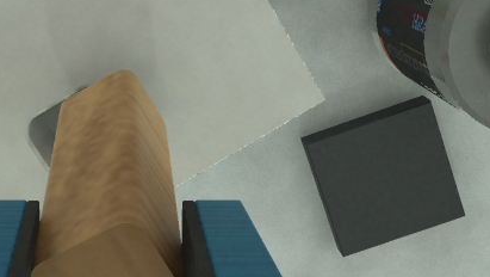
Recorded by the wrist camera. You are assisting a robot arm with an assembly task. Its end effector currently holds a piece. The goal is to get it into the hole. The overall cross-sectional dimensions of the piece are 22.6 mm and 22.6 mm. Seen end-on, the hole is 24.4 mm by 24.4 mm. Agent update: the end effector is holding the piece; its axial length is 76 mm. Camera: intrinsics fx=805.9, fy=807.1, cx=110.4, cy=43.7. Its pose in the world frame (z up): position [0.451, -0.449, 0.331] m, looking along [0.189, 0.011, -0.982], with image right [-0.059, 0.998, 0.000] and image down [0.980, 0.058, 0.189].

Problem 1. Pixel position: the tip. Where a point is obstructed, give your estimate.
(113, 119)
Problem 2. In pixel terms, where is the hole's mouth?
(81, 140)
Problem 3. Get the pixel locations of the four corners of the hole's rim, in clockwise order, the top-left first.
(20, 126), (95, 81), (142, 154), (68, 198)
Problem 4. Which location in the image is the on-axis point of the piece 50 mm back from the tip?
(111, 217)
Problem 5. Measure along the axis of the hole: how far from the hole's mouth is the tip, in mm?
8.3 mm
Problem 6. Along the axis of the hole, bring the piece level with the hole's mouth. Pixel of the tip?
(113, 111)
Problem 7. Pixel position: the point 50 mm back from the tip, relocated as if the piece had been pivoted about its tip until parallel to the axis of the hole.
(114, 188)
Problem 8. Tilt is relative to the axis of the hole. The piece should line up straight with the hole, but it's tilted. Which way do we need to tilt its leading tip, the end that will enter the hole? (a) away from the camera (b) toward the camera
a
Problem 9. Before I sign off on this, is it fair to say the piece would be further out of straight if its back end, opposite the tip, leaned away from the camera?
Yes
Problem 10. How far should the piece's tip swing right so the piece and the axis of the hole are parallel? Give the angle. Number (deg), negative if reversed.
0
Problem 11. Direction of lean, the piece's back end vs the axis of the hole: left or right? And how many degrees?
0°
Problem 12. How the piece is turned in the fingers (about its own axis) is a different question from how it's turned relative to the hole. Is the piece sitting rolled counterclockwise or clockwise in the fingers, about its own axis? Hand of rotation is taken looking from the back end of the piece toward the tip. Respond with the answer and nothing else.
Counterclockwise
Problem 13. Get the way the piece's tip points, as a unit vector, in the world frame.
[-0.13, 0.00, -0.99]
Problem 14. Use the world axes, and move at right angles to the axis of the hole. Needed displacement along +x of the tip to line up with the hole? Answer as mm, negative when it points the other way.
8.9
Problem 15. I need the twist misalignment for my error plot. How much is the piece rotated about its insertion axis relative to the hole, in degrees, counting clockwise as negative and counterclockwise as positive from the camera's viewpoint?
-2°
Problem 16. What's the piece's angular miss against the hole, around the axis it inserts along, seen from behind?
2 degrees clockwise
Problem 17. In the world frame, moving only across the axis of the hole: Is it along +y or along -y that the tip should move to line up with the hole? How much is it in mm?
-y, 8.2 mm
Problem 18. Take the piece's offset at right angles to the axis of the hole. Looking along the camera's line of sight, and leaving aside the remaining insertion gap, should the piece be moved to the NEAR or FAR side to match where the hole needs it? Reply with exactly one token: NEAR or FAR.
FAR
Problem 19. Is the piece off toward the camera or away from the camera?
toward the camera
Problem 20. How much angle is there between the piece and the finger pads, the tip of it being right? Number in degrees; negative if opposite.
1
